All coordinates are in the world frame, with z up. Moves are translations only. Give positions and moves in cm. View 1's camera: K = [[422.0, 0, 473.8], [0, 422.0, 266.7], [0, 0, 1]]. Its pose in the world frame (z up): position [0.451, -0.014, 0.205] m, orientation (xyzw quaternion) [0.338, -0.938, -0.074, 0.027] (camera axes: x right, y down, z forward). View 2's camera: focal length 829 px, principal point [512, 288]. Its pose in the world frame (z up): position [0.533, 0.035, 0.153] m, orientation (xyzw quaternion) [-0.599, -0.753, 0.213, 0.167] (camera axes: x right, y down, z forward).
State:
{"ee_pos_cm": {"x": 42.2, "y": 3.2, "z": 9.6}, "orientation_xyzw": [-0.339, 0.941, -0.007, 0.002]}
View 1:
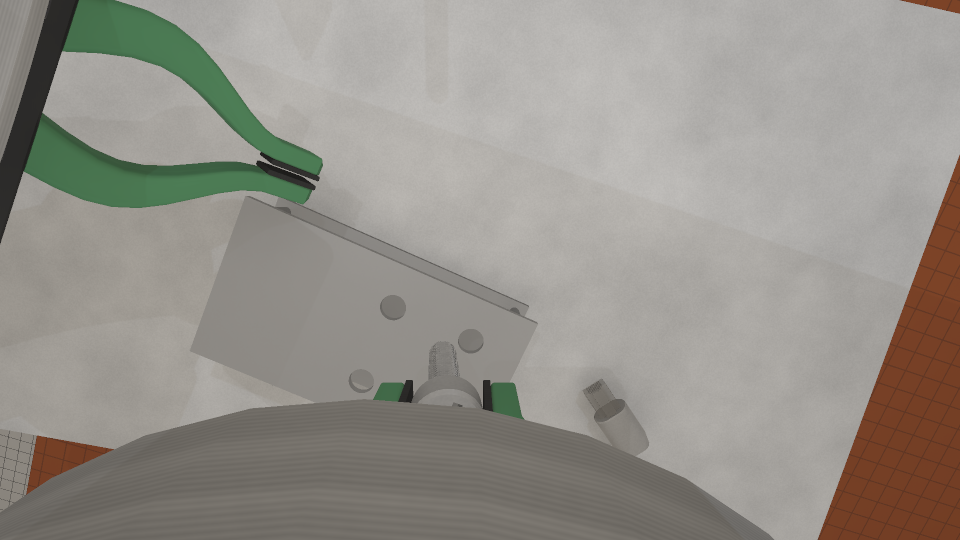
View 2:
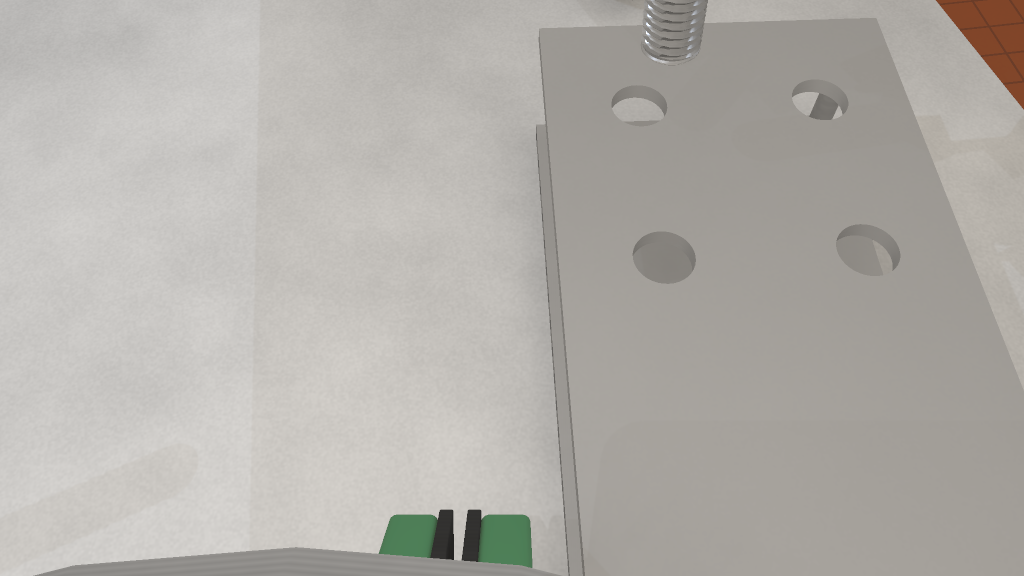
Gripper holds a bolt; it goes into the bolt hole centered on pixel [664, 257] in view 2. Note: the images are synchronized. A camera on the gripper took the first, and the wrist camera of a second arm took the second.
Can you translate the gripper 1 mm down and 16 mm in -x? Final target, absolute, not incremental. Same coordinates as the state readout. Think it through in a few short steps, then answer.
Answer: Now at {"x": 42.2, "y": 3.2, "z": 9.6}
Move by {"x": -1.6, "y": 0.0, "z": -0.1}
x: 42.2 - 1.6 = 40.6
y: 3.2 + 0.0 = 3.2
z: 9.6 - 0.1 = 9.5
Answer: {"x": 40.6, "y": 3.2, "z": 9.5}
